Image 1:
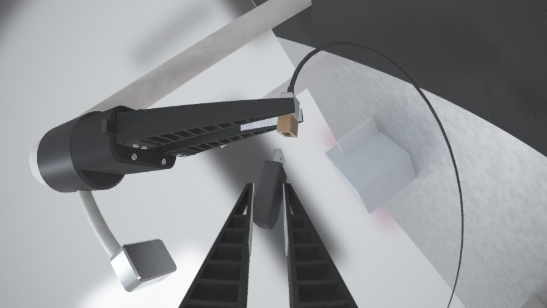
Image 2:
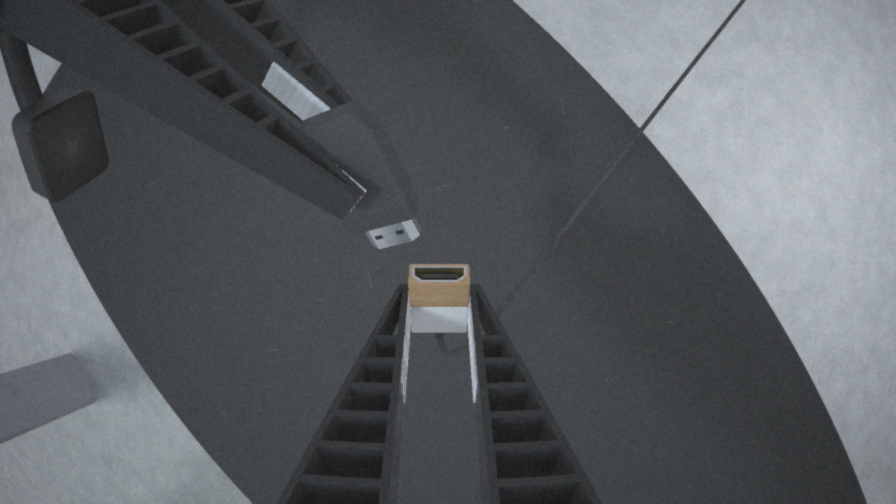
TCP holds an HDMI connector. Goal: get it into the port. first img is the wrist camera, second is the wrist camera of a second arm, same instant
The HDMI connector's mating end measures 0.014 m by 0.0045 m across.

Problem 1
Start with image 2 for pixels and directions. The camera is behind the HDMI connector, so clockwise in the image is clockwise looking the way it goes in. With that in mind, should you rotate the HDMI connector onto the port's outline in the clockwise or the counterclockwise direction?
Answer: Rotate it in the counterclockwise direction.
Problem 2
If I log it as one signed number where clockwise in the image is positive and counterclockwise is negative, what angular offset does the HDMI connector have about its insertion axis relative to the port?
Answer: 4°
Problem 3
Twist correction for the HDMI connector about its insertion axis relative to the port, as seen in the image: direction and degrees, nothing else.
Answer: counterclockwise 4°
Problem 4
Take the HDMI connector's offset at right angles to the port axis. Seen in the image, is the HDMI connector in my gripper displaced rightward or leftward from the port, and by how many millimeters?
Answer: Leftward, 12 mm
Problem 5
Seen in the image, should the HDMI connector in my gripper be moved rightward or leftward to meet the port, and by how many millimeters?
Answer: Rightward, 12 mm
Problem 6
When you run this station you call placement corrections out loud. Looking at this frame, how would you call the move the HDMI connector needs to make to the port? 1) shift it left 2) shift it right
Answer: 2
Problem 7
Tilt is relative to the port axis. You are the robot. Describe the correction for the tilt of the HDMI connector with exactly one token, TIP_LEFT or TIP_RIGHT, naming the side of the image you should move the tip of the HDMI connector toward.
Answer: TIP_LEFT
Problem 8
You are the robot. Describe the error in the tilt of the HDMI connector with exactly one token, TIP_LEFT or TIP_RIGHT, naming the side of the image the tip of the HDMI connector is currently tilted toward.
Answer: TIP_RIGHT
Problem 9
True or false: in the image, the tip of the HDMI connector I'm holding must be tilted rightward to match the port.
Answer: False
